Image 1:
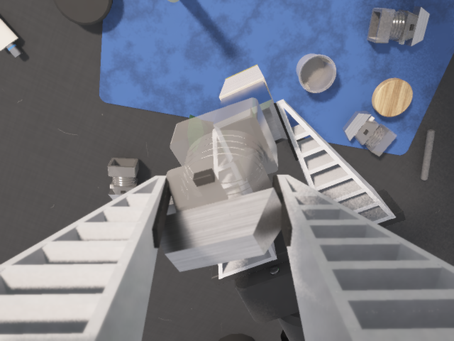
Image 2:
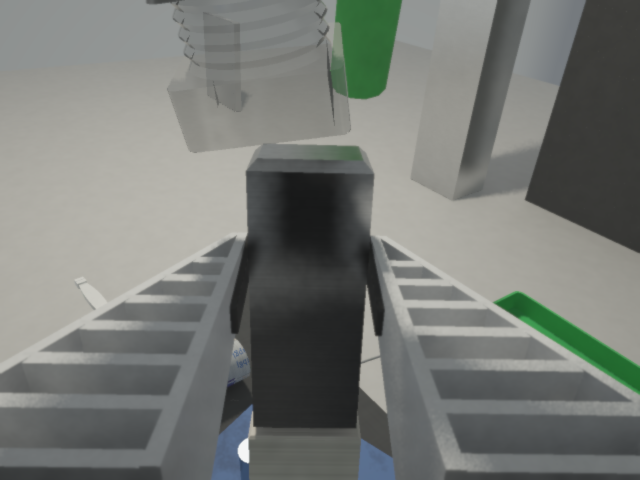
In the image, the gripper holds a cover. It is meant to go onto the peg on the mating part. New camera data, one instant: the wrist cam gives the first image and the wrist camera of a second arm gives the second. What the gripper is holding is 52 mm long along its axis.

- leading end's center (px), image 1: (227, 136)
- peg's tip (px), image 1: (250, 133)
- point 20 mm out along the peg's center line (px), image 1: (251, 148)
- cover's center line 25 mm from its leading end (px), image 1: (221, 182)
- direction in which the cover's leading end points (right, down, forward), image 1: [0.06, -0.65, 0.76]
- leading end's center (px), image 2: (272, 114)
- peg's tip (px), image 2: (310, 151)
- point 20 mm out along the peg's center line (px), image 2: (312, 46)
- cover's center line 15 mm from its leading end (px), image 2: (256, 41)
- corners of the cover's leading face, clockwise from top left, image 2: (208, 98), (346, 80), (351, 134), (187, 154)
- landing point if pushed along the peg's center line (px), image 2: (272, 146)
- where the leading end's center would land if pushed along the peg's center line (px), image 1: (227, 132)

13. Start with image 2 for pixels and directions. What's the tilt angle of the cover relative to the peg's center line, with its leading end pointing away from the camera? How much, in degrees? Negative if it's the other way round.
+17.7

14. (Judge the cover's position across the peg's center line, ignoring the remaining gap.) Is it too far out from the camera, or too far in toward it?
Too far out from the camera, 4.2 mm.

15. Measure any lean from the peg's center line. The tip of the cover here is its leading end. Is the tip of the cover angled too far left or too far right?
Too far right

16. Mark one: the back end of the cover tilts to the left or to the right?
left

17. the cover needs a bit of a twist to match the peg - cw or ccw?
ccw

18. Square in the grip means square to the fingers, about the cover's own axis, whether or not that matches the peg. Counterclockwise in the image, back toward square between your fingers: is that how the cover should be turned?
No

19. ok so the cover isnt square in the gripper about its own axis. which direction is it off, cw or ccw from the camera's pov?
ccw
